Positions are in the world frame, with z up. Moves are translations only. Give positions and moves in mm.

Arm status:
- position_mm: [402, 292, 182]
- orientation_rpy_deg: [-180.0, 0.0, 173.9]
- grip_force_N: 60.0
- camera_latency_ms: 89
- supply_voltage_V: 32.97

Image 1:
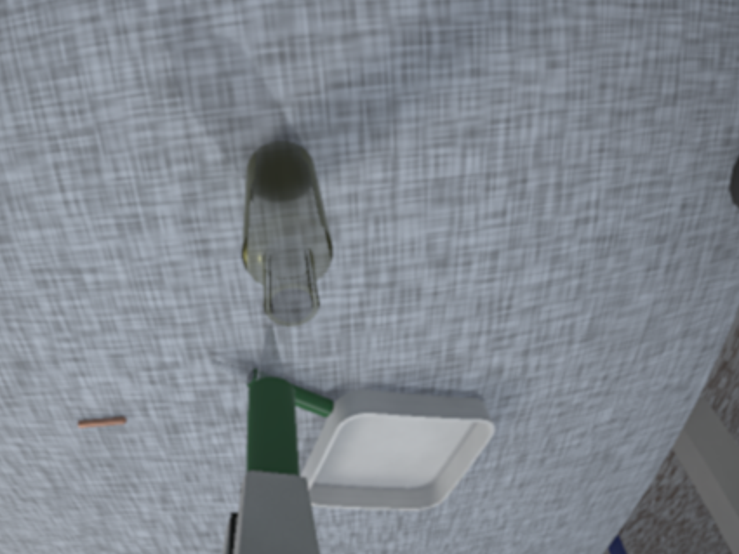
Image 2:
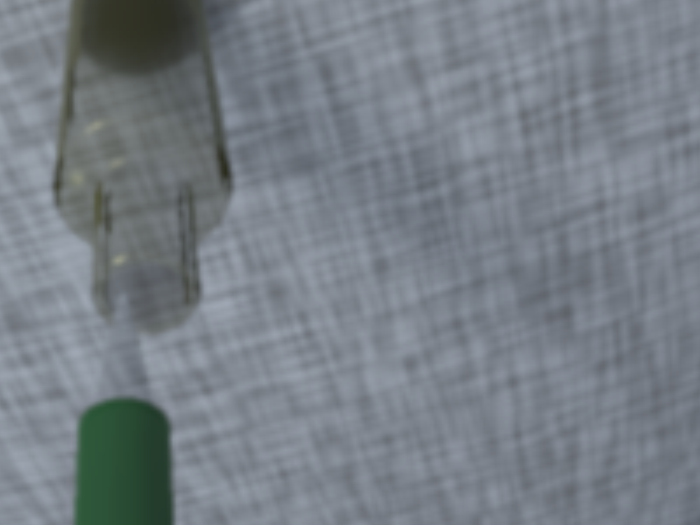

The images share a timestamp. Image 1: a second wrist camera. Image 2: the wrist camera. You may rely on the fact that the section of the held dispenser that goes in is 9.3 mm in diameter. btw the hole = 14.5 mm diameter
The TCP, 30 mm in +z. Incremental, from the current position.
[0, 0, 30]
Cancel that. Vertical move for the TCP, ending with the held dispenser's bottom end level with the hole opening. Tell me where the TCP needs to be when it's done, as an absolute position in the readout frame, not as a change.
[402, 292, 174]
